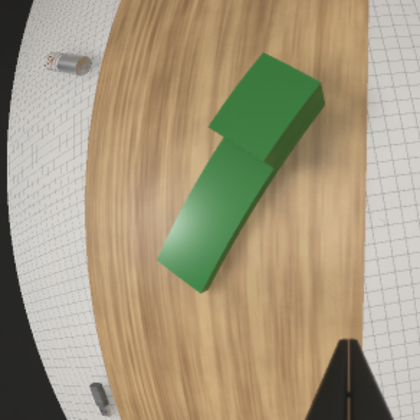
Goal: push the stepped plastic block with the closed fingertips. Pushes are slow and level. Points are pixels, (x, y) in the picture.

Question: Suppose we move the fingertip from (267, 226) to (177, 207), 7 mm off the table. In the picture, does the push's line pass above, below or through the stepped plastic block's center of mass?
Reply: Below it

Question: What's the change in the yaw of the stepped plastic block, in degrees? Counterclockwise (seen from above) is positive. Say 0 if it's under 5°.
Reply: -31
